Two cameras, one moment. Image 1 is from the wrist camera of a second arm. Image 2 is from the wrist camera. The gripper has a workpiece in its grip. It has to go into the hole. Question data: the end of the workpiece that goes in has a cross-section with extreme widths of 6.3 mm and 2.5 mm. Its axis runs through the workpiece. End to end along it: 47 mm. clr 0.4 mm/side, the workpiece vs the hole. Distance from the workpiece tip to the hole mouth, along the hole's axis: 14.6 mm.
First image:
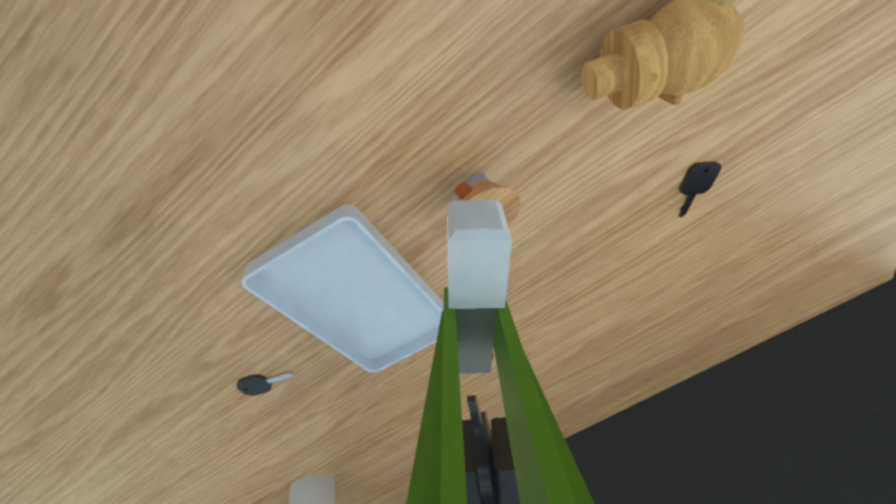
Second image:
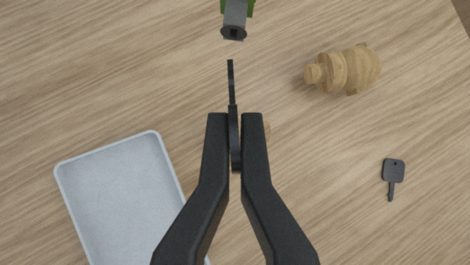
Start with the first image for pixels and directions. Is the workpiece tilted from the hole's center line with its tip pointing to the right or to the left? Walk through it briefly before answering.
Tip at (471, 398)
30 mm back along its center line: (485, 453)
If it were straight, that would be at (468, 453)
The difference has a component of 16.6 px to the right
At about 3.01 px/mm, that's 16.6 / 3.01 = 5.5 mm
Its back end leans asin(5.5 / 30) = 11° that way, so its tip points to the left
=> Left
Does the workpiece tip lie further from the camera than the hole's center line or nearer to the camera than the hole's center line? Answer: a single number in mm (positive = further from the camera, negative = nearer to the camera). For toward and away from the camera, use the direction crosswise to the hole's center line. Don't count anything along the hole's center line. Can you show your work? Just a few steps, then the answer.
The first image: tip at (471, 398), hole at (471, 353)
The second image: tip at (229, 60), hole at (233, 33)
Let g be the gap along the axis, d the offset away from the first image's camera, and s the offset to the right in the first image
s ≈ 0.6 mm
In the first image it looks 12.5 mm out along the axis: 0.66 g - 0.75 d = 12.5
In the second image it looks 10.8 mm out along the axis: 0.87 g + 0.49 d - 0.08 s = 10.8
Solving: g = 14.6 mm, d = -3.8 mm
=> -3.8
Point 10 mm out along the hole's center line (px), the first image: (470, 377)
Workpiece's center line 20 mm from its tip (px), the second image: (232, 105)
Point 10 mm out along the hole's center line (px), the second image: (230, 53)
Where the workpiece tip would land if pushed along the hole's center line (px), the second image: (234, 28)
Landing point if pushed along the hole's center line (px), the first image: (472, 364)
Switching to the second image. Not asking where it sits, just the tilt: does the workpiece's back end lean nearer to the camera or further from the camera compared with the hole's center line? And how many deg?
1° nearer
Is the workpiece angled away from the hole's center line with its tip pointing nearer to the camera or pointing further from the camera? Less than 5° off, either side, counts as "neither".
neither
